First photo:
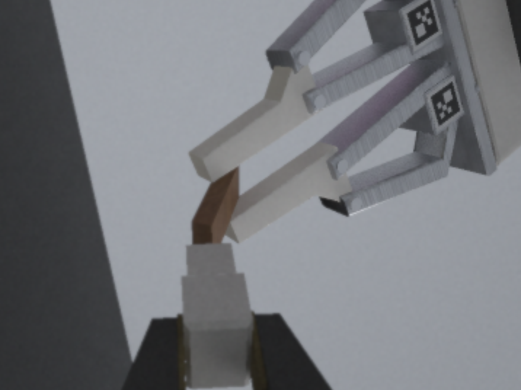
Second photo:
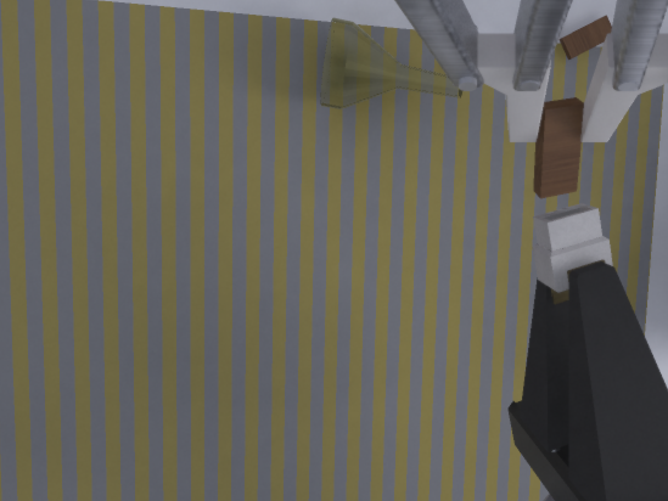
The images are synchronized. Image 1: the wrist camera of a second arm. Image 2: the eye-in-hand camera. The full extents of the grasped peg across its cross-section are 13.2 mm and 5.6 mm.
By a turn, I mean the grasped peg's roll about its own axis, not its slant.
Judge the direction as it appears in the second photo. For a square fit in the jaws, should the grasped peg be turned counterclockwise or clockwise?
clockwise

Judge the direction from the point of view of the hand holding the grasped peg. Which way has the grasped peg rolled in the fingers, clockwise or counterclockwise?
counterclockwise
